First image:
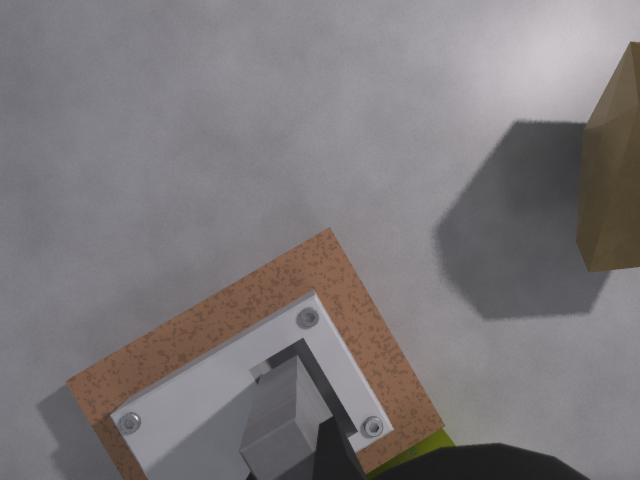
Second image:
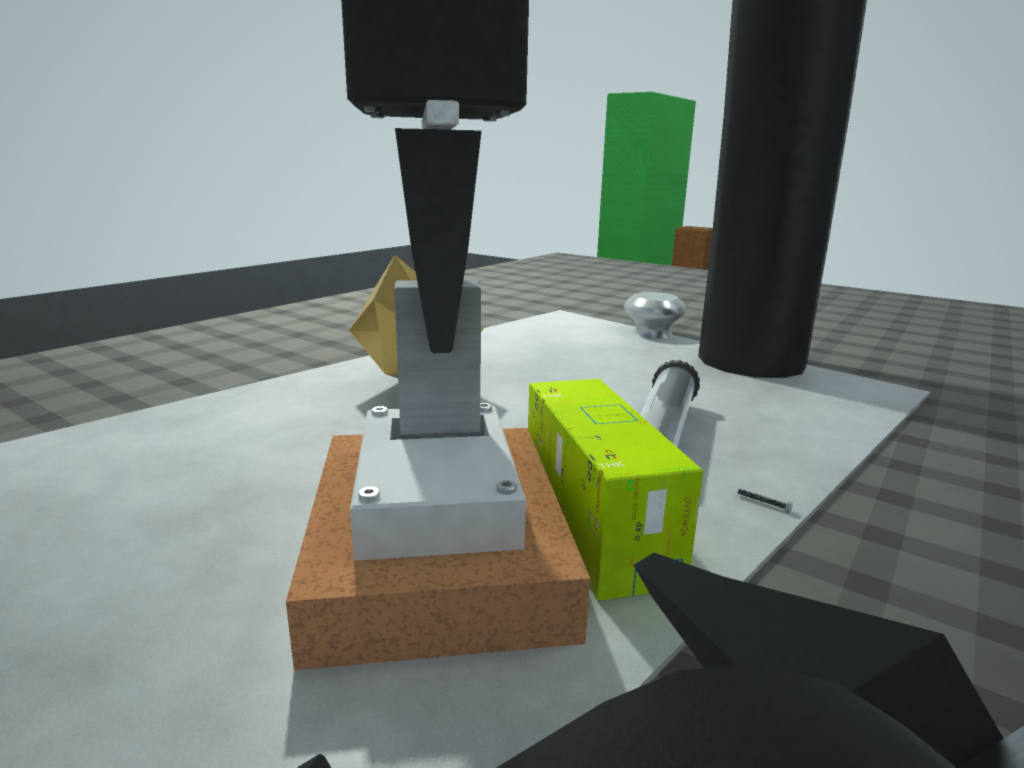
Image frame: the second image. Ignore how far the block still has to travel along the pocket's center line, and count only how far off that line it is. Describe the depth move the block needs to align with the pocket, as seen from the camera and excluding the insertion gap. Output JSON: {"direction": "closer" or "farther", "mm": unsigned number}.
{"direction": "farther", "mm": 1}

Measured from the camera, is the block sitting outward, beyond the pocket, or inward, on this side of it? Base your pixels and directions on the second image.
Inward
